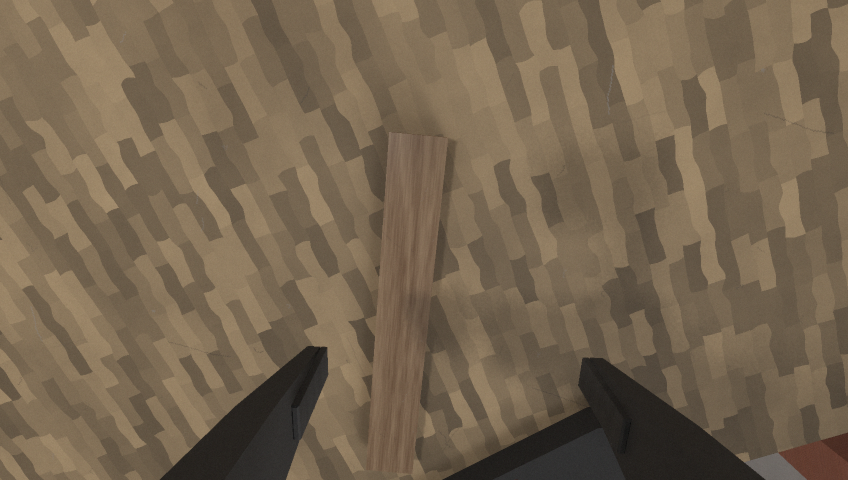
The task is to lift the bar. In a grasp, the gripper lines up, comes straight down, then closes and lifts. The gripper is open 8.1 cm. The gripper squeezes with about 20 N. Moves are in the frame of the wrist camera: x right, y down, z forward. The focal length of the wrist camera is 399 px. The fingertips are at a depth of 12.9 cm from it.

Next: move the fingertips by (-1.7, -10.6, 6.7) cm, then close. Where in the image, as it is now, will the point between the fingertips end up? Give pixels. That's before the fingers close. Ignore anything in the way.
(408, 106)

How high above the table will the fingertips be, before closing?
0.5 cm

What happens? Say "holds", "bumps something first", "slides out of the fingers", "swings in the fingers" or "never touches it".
never touches it
